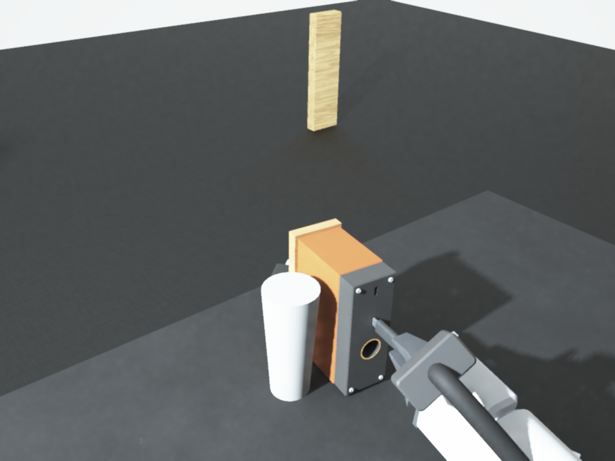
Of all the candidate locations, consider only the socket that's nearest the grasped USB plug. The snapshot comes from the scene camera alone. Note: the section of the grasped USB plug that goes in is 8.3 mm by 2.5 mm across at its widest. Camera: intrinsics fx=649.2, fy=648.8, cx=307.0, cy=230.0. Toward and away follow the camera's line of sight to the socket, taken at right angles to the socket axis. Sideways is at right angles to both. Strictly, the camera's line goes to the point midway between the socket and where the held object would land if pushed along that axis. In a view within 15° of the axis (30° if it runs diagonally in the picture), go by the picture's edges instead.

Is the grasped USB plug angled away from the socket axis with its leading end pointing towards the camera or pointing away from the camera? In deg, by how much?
0 deg
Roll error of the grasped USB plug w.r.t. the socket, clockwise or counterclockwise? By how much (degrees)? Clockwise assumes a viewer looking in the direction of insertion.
Hard to tell from this view: somewhere between 19 deg clockwise and 19 deg counterclockwise. A closer look or another angle would help.
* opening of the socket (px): (373, 320)
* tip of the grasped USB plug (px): (373, 321)
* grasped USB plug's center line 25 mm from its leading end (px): (391, 337)
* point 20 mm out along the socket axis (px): (387, 333)
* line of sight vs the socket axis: 52 deg
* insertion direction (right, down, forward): [-0.51, -0.43, 0.74]
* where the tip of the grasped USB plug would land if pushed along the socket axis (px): (373, 320)
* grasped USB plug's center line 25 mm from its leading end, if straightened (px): (391, 337)
